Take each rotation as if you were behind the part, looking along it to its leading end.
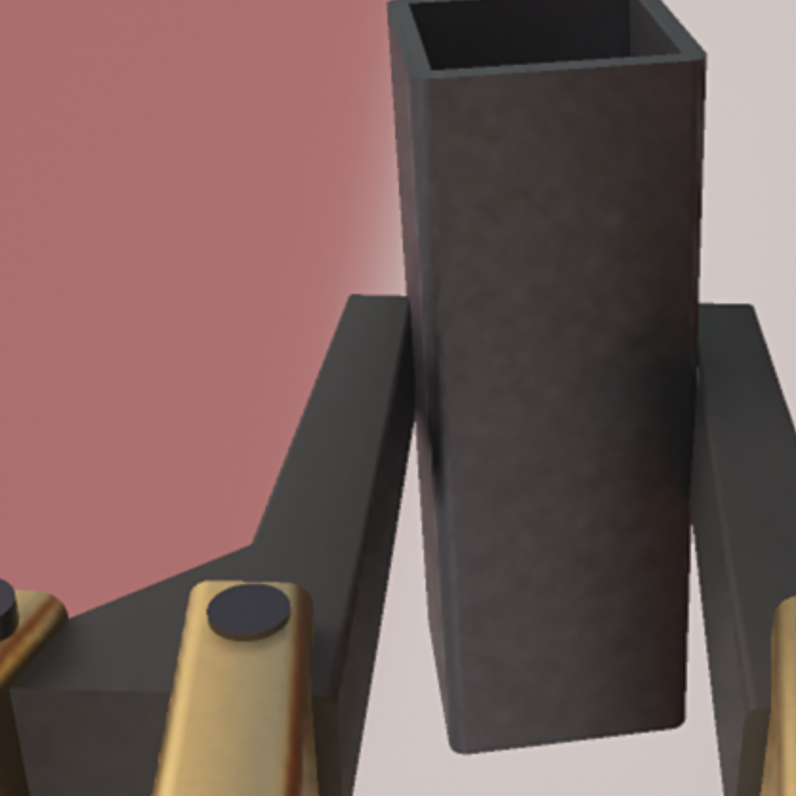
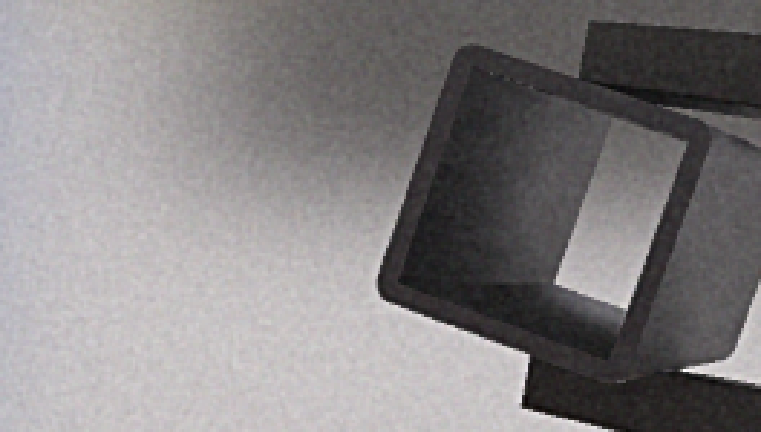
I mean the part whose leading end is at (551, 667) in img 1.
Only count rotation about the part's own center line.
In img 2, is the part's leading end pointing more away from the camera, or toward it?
toward
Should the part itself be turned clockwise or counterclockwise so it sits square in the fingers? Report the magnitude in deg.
10° clockwise
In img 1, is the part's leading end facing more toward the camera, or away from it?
away
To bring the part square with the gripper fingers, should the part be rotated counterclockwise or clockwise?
clockwise
